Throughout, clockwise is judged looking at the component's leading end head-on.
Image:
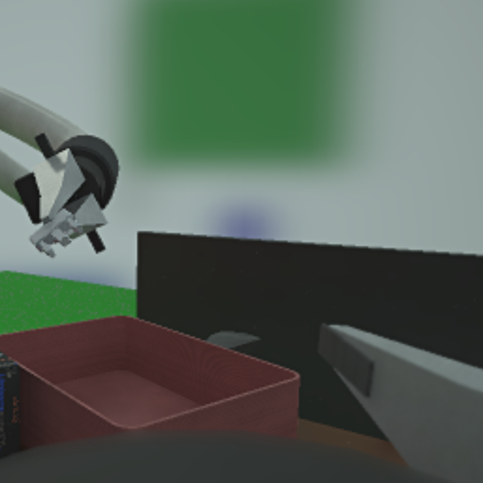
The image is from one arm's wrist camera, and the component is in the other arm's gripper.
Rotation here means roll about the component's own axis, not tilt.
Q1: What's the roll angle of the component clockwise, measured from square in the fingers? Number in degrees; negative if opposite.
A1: -11

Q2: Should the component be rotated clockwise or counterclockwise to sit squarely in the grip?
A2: Clockwise
